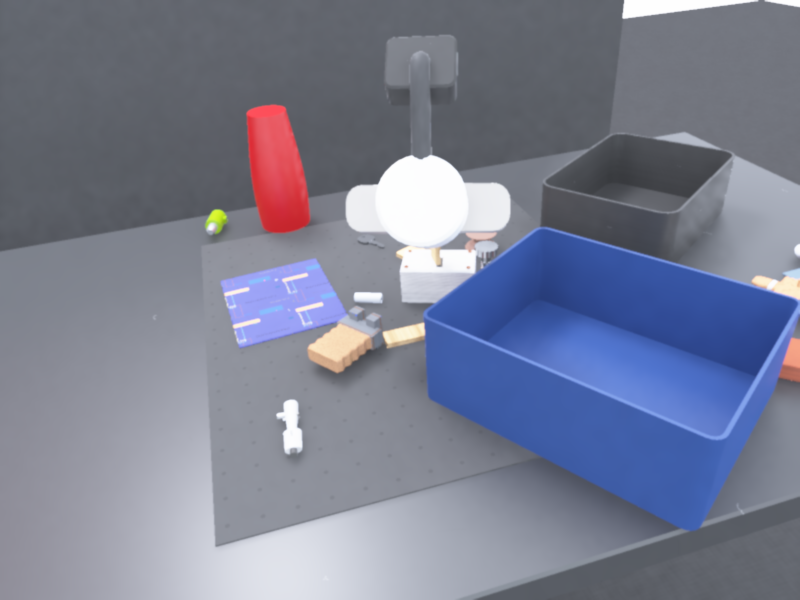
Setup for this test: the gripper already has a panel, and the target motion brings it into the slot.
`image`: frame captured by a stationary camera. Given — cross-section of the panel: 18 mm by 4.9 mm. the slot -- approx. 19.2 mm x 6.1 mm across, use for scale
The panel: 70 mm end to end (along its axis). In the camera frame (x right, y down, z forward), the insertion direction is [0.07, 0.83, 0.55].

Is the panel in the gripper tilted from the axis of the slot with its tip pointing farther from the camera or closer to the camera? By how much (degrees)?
Farther, 2 degrees

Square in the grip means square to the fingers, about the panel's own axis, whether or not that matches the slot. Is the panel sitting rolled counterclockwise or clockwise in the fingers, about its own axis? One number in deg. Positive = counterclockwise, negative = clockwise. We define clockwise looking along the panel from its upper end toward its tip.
19

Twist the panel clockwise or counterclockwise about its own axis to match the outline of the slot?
Clockwise

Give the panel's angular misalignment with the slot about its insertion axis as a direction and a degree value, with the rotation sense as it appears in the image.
anticlockwise 20 deg

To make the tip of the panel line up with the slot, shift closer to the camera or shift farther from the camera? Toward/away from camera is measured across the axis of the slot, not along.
Closer

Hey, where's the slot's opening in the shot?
(439, 262)

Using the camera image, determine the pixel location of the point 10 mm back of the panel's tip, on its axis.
(435, 251)

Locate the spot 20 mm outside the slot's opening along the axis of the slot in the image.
(439, 243)

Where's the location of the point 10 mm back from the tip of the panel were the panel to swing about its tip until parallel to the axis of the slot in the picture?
(435, 251)
